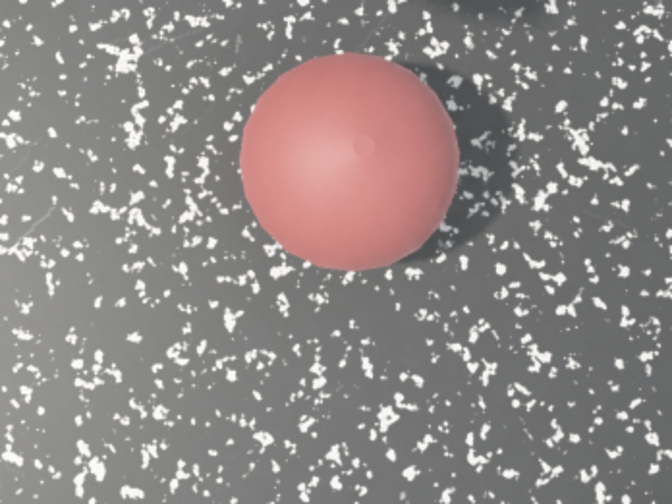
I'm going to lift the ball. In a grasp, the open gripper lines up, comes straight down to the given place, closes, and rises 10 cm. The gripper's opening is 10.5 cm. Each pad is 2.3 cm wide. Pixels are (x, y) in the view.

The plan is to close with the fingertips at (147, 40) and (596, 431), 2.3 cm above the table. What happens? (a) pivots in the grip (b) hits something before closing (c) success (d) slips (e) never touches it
c
